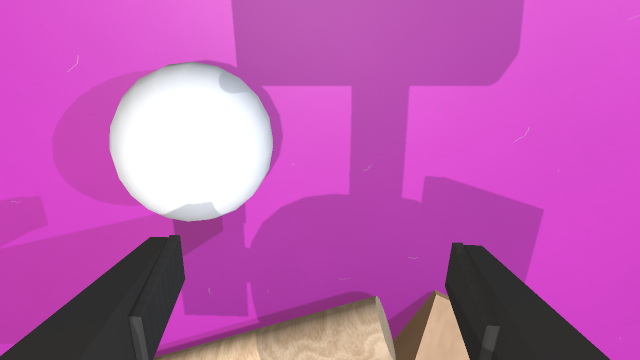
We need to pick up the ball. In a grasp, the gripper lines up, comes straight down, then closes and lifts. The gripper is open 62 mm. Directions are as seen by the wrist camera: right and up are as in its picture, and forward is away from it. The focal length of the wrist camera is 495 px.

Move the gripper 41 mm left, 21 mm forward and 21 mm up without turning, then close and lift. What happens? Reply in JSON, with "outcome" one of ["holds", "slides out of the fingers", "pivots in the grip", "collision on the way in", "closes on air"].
{"outcome": "slides out of the fingers"}
